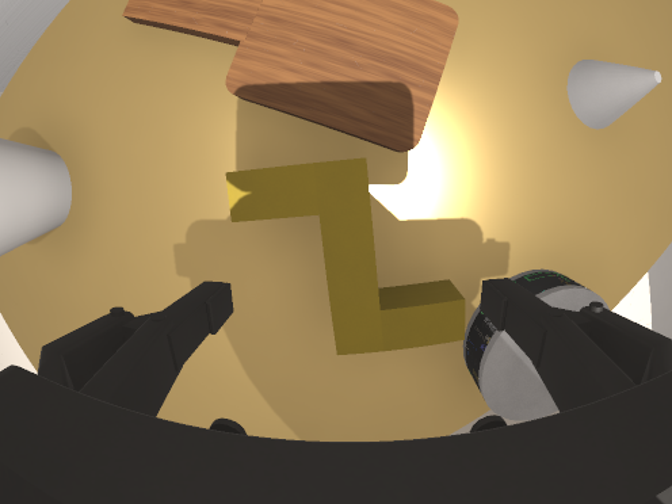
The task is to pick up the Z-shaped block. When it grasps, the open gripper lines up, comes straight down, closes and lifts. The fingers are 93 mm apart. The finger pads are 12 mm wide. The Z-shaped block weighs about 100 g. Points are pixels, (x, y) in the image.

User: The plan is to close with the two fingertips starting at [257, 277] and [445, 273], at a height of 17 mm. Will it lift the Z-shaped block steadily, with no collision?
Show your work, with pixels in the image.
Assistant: Way in: clear.
The fingers overlap it by 13 mm from their tips.
Width at the pads: 22 mm
Once gripped, the pads press on it head-on.
Weight: about 100 g
Center of mass: [350, 256], 10 mm horizontally from the middle of where it's gripped
The pads can hold that.
Answer: Yes.
